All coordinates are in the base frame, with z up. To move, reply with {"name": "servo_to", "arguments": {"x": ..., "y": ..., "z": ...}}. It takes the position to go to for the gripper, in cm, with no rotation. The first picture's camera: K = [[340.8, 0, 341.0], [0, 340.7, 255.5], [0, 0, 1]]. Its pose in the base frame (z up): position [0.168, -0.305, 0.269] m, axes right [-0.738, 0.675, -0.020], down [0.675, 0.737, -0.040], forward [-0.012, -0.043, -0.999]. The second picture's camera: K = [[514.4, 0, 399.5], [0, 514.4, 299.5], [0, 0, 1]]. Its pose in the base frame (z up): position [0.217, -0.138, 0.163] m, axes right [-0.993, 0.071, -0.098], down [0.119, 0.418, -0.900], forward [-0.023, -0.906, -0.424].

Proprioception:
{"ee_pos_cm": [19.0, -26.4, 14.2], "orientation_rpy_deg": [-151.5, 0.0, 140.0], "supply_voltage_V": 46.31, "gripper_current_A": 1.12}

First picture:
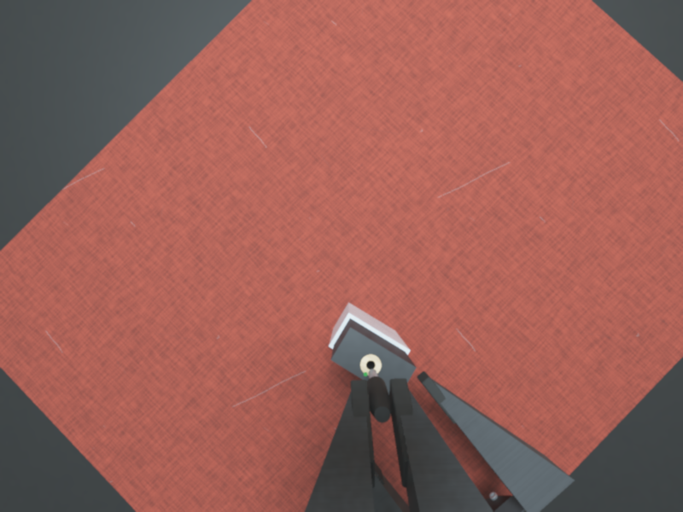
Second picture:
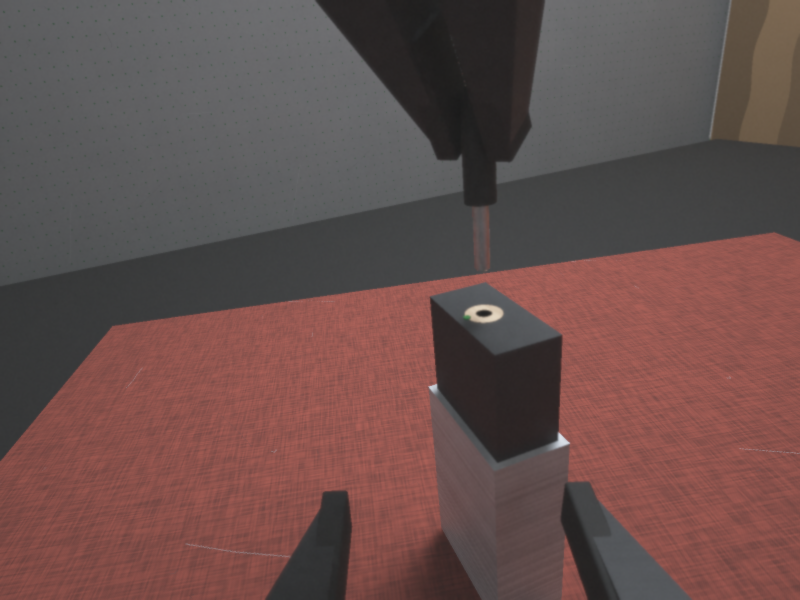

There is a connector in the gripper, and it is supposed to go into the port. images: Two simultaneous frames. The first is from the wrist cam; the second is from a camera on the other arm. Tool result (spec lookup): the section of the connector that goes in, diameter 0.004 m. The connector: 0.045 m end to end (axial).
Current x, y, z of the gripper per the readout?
[19.0, -26.4, 14.2]
